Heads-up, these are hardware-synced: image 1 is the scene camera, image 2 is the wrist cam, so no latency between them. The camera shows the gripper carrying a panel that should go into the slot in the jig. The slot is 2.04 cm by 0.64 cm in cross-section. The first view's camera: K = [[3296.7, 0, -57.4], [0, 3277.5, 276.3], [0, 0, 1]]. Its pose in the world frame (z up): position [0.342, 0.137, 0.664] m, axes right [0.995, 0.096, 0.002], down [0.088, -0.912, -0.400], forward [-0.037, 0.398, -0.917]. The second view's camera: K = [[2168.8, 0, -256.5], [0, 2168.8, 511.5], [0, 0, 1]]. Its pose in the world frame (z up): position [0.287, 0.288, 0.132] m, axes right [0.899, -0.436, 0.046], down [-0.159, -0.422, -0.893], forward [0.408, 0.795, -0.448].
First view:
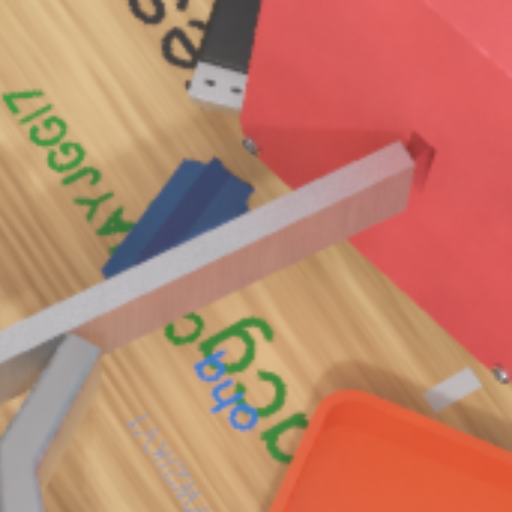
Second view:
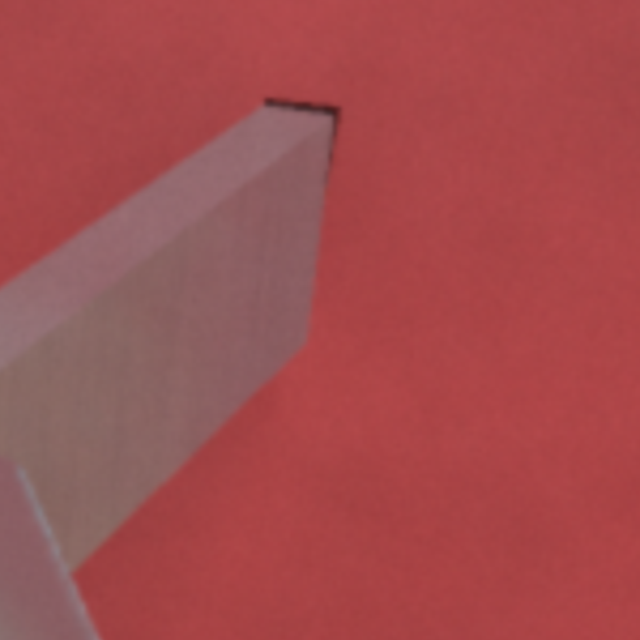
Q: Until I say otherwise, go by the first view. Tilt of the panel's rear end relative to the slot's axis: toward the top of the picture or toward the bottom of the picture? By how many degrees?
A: Up, 16 degrees
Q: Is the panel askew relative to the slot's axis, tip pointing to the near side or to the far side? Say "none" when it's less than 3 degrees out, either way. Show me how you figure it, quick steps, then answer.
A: If it were straight, the panel would be seen about 67° from end-on
It's seen about 73° from end-on
Its rear end leans 73 - 67 = 6° to the far side, so its tip points to the near side
Final answer: Near side
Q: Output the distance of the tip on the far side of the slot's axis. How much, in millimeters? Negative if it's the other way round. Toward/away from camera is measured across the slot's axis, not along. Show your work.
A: The first view: tip at (403, 175), slot at (417, 161)
The second view: tip at (286, 225), slot at (283, 217)
Let g be the gap along the axis, d the offset away from the first view's camera, and s the offset downward in the first view
s ≈ 0.2 mm
In the first view it looks 3.7 mm out along the axis: 0.92 g + 0.4 d = 3.7
In the second view it looks 0.6 mm out along the axis: 0.3 g + 0.93 d + 0.22 s = 0.6
Solving: g = 4.4 mm, d = -0.8 mm
Final answer: -0.8
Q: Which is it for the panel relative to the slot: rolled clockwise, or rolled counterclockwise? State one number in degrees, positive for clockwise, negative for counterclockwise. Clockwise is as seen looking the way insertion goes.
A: -3
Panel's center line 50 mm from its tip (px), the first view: (181, 281)
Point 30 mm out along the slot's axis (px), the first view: (312, 255)
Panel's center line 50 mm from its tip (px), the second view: (36, 434)
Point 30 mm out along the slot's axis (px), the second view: (263, 338)
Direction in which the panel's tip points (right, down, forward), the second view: [0.53, -0.38, 0.76]
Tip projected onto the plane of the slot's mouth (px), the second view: (288, 209)
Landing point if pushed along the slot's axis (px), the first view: (419, 161)
